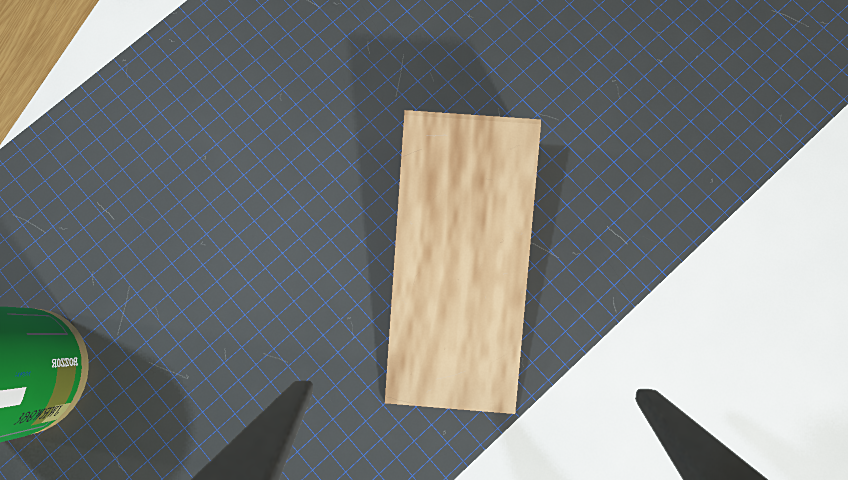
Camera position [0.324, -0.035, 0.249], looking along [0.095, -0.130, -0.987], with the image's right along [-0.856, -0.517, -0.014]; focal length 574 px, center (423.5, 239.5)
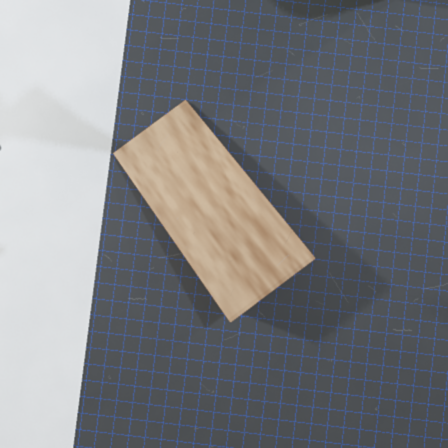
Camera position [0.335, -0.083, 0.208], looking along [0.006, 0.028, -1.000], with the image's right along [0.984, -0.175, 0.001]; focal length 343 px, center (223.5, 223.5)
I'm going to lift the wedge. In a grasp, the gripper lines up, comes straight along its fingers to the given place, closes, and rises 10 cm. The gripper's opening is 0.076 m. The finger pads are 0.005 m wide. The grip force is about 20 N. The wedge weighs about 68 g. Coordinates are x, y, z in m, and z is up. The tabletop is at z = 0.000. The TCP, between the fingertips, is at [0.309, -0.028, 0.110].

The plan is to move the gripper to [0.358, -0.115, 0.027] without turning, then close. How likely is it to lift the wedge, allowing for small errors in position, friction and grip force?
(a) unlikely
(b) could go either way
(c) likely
b

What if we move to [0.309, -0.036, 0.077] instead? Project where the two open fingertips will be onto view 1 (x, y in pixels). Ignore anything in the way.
[349, 354] and [608, 360]

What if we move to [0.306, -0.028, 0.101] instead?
[329, 390] and [632, 397]

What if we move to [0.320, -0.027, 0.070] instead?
[308, 360] and [557, 366]

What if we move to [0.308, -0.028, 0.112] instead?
[314, 391] and [643, 399]
